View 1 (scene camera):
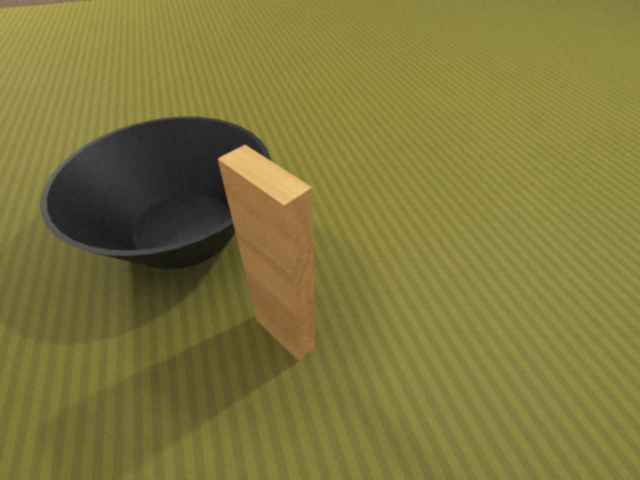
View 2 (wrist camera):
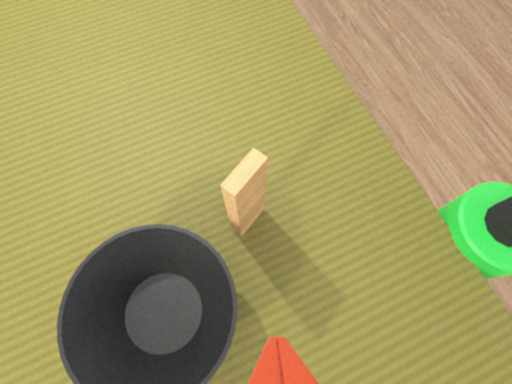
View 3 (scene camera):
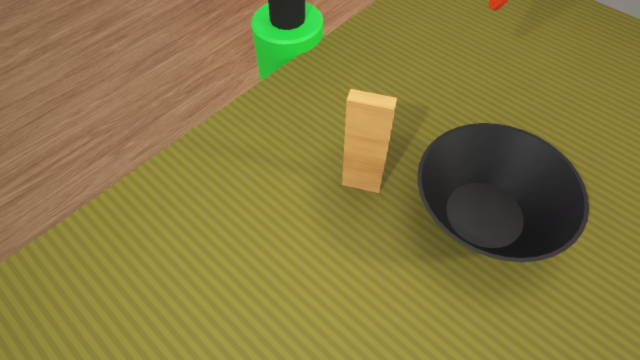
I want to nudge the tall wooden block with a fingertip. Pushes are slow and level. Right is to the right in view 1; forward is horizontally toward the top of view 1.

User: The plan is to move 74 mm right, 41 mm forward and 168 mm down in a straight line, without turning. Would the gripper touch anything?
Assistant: Yes
